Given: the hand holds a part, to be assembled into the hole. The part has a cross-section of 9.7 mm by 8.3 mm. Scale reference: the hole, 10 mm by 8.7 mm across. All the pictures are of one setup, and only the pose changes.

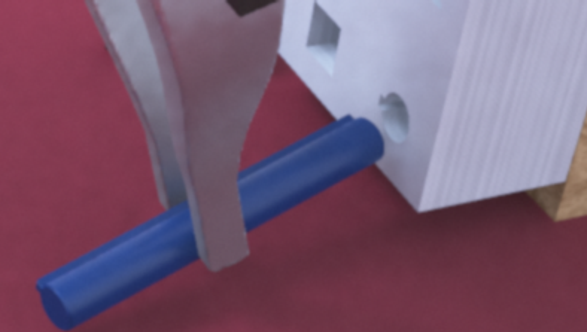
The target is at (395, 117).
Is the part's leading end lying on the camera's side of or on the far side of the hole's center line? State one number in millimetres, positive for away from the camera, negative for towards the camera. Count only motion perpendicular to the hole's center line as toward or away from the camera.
4.0
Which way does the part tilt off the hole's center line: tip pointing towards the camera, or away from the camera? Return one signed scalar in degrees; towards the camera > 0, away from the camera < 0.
-7.1
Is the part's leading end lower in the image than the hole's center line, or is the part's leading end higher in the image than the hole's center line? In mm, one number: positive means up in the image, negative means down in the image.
-2.7
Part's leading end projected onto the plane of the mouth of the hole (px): (386, 135)
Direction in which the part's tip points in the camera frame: [0.82, -0.45, 0.37]

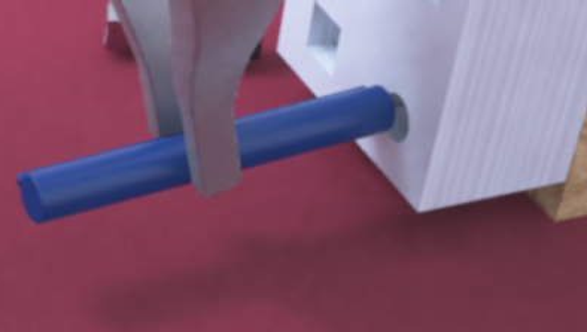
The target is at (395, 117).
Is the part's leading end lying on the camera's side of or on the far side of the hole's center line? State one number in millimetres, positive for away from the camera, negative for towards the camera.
3.1
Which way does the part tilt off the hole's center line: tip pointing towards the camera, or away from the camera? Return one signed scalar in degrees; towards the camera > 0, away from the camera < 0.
-3.7
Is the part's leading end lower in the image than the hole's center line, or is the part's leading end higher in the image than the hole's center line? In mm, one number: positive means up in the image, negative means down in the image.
2.0
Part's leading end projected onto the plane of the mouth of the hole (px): (384, 107)
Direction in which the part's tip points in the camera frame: [0.90, -0.26, 0.34]

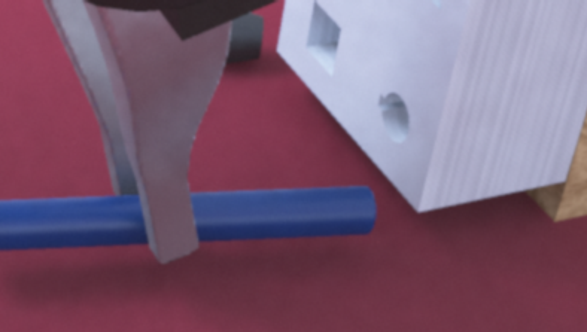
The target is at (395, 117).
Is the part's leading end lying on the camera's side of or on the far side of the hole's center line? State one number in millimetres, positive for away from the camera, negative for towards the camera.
-0.3
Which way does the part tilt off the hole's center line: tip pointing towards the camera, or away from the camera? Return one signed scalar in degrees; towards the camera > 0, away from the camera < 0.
7.4
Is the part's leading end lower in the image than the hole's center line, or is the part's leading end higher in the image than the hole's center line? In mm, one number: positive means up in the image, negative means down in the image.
-14.6
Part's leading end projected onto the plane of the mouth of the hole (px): (411, 201)
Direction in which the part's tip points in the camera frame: [0.98, -0.05, 0.17]

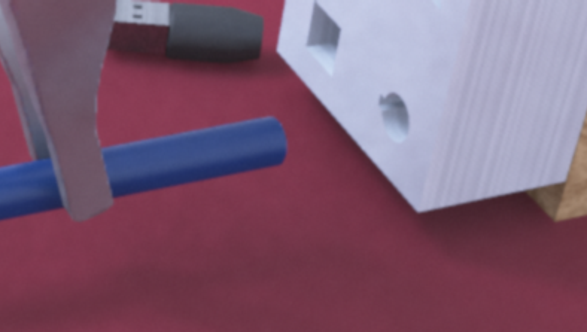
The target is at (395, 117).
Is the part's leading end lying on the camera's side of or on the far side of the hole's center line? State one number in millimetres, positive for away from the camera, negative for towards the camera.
0.0
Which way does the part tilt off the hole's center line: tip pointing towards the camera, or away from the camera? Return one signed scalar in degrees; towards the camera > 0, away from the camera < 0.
0.0
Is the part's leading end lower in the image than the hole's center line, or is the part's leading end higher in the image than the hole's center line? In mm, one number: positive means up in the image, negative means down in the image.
0.0
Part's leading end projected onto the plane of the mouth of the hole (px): (395, 117)
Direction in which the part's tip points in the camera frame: [0.94, -0.21, 0.29]

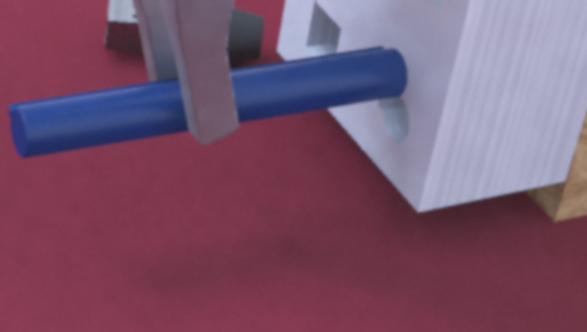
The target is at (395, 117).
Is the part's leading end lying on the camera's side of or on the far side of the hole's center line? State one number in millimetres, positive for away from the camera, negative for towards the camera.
-3.2
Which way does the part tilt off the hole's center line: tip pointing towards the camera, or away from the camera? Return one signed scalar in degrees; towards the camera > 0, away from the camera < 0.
1.6
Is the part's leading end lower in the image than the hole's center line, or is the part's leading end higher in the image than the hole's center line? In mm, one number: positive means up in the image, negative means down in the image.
7.5
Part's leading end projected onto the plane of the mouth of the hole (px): (397, 71)
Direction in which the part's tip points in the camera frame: [0.95, -0.18, 0.26]

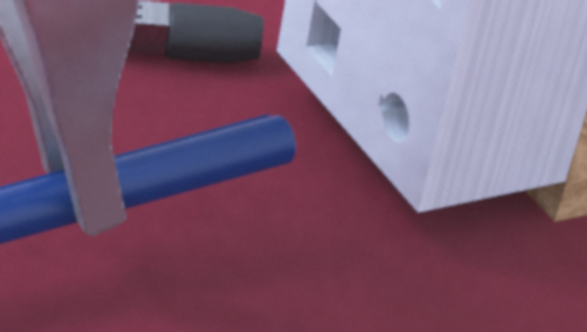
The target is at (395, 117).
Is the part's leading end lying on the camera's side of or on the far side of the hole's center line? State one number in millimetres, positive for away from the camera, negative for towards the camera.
0.0
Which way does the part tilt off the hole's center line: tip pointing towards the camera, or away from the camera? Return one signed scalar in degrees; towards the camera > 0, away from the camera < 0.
0.0
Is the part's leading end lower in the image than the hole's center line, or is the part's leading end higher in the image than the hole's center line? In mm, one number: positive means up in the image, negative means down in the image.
0.0
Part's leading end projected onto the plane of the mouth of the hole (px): (395, 117)
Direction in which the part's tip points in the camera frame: [0.92, -0.28, 0.28]

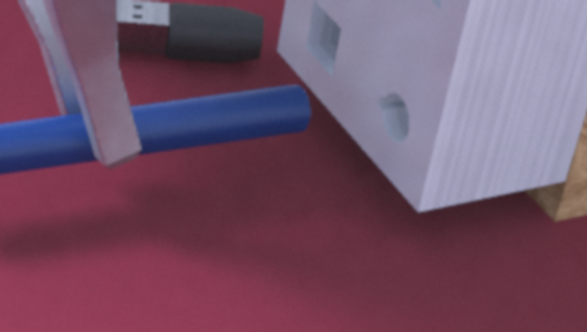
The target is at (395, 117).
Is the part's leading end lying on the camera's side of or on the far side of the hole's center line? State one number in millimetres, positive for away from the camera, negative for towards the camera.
12.5
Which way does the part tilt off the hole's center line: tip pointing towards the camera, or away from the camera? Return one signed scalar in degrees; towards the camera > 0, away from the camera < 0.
1.7
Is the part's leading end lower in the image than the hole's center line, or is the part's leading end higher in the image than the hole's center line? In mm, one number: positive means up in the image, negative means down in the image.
4.7
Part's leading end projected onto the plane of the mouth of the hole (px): (355, 97)
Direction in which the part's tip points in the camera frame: [0.95, -0.16, 0.26]

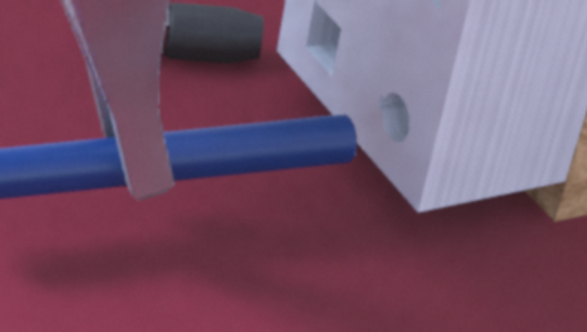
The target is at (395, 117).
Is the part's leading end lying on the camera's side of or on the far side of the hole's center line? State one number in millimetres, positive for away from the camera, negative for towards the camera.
0.4
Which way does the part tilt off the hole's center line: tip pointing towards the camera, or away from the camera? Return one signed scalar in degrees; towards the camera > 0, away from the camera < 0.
6.1
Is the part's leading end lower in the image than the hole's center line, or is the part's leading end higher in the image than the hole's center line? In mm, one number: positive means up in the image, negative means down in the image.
-1.9
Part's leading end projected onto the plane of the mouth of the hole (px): (396, 129)
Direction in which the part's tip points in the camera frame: [0.97, -0.12, 0.19]
